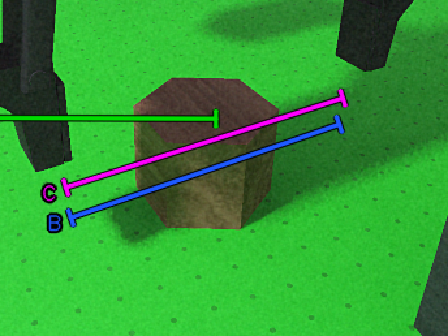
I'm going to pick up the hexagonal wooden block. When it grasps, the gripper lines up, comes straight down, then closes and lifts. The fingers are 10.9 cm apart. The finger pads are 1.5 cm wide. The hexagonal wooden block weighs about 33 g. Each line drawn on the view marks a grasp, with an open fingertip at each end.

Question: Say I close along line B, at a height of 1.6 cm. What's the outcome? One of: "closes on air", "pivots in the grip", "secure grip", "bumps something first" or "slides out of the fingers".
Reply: secure grip
